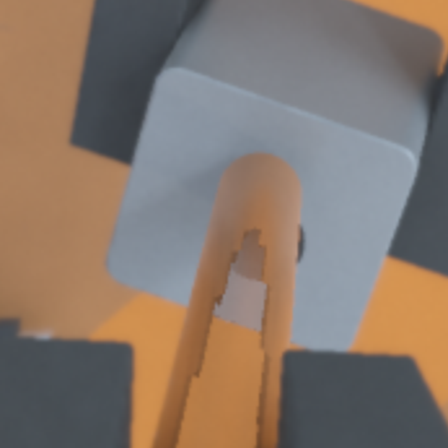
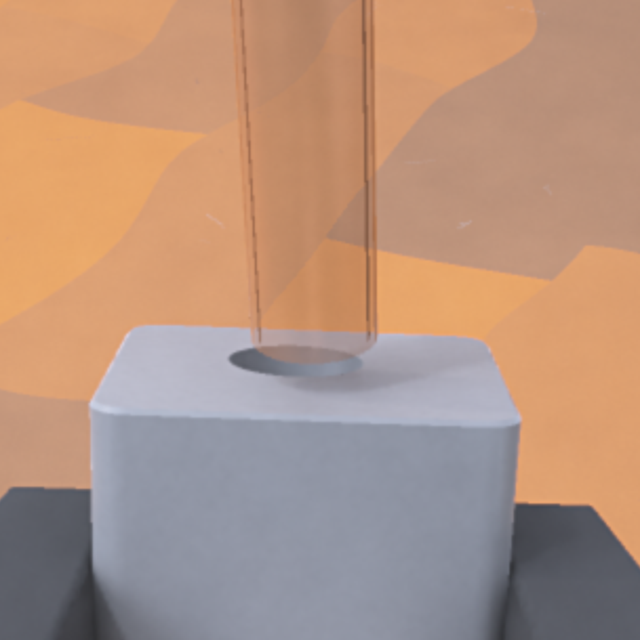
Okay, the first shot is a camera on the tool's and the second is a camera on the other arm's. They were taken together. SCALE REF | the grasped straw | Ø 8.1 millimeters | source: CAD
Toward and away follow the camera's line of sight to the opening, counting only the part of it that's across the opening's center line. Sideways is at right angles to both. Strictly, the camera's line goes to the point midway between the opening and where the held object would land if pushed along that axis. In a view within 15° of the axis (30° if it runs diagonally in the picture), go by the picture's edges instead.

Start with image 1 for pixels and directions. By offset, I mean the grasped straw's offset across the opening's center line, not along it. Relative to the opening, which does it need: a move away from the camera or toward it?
away

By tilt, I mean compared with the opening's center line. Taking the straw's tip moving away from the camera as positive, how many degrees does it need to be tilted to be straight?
-13°
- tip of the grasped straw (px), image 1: [259, 194]
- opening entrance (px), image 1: [258, 239]
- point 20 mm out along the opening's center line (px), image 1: [222, 335]
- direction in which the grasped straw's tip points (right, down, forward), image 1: [0.01, -0.36, 0.93]
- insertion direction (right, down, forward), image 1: [0.13, -0.53, 0.84]
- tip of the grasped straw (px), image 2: [314, 335]
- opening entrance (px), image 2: [296, 360]
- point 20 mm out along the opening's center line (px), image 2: [304, 53]
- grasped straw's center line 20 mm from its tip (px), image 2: [303, 15]
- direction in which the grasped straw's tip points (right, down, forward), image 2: [0.01, 0.83, 0.56]
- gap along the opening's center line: 3.1 mm
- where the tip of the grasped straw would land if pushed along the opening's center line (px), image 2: [312, 383]
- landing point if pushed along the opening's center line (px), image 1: [265, 181]

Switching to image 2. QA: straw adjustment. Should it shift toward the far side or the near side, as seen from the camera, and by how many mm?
Far side, 6.2 mm

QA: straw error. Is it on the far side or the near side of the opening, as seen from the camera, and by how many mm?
Near side, 6.2 mm
